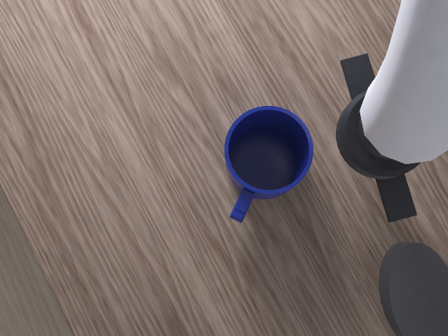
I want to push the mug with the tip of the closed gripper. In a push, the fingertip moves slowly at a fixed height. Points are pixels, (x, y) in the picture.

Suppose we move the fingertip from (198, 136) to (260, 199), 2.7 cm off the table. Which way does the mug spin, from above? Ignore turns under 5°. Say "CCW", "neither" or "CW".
CCW
